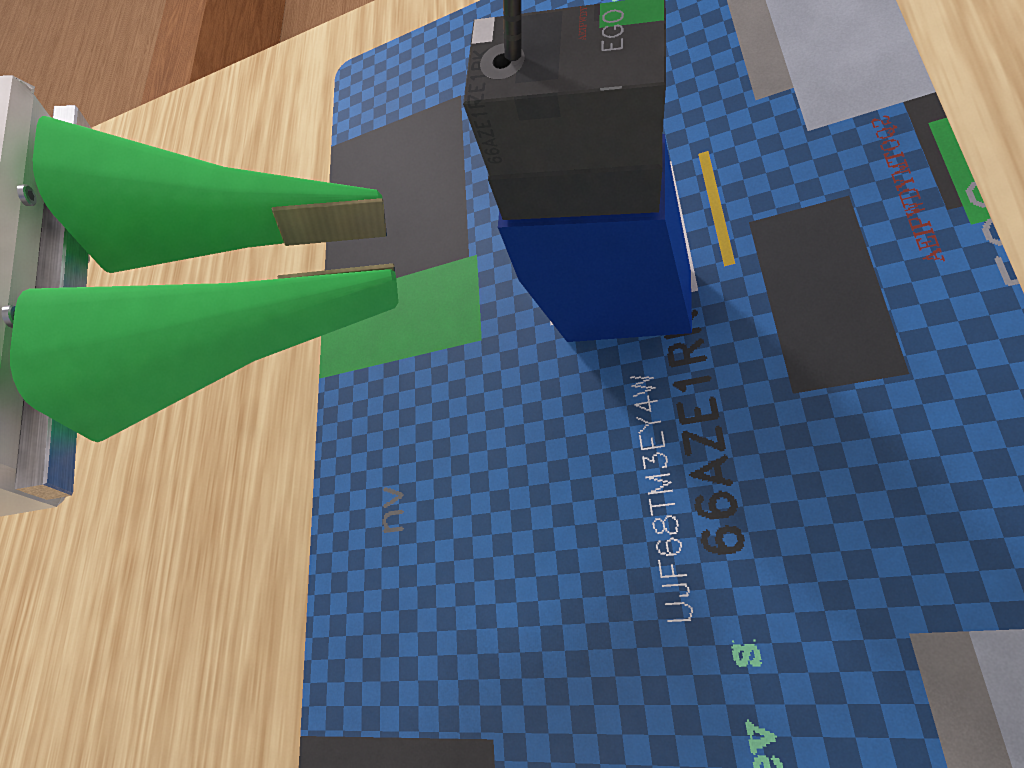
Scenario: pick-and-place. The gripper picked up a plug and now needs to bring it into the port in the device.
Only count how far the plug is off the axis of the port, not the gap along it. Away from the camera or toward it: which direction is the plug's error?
Toward the camera.
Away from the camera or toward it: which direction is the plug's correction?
Away from the camera.
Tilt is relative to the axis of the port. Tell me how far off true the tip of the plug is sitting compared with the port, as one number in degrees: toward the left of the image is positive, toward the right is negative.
13°
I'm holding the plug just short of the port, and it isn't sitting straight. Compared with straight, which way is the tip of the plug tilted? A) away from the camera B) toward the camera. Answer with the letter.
B
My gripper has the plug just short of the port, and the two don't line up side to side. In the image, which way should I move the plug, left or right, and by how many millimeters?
Left, 2.3 mm
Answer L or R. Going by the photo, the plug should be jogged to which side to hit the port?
L
